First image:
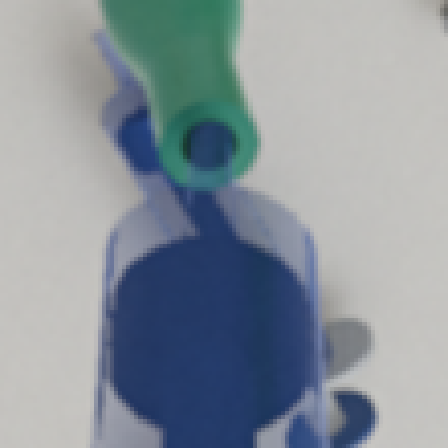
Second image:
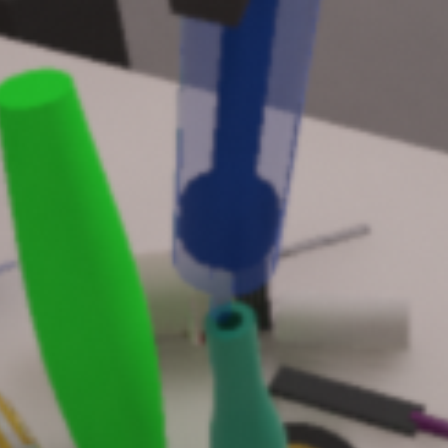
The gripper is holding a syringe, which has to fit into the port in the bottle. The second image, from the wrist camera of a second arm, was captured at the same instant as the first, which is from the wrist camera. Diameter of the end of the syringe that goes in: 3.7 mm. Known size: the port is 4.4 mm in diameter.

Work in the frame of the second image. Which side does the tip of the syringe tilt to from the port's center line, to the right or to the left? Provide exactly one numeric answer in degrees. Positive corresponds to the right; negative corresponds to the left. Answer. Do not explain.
-9

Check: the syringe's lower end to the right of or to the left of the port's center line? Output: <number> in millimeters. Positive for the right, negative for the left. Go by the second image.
-1

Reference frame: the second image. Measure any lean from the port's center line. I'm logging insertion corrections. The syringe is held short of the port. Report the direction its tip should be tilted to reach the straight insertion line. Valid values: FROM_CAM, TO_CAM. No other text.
TO_CAM

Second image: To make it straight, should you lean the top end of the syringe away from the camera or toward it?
away
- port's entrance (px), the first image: [209, 145]
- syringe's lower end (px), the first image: [211, 136]
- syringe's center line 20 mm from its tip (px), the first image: [209, 323]
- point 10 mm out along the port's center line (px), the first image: [226, 209]
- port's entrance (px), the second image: [229, 320]
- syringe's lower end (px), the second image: [219, 314]
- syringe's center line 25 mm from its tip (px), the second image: [230, 200]
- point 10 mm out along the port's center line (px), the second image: [221, 270]
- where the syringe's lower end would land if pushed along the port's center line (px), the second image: [220, 319]
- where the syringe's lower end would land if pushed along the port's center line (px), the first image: [209, 129]

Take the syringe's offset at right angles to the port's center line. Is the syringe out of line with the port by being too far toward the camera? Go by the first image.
Yes
